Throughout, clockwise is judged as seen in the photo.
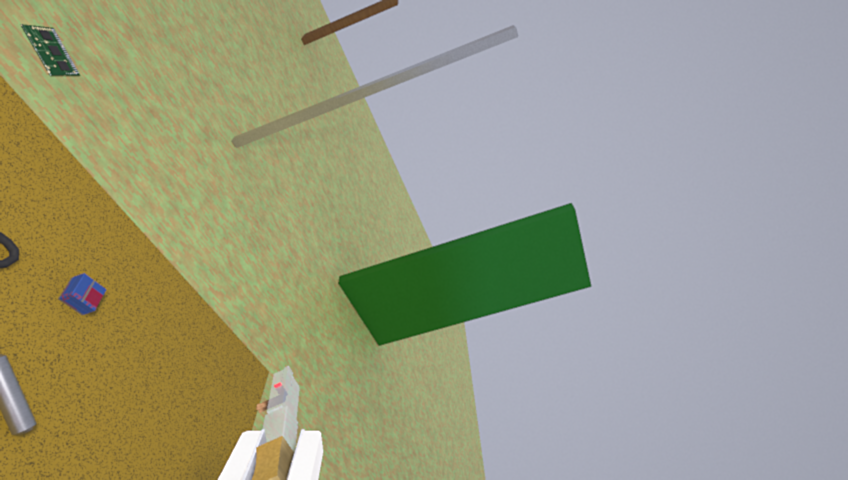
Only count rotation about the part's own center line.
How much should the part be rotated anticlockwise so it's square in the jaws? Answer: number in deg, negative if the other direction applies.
-21
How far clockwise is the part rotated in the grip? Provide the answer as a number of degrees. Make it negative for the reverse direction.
-21
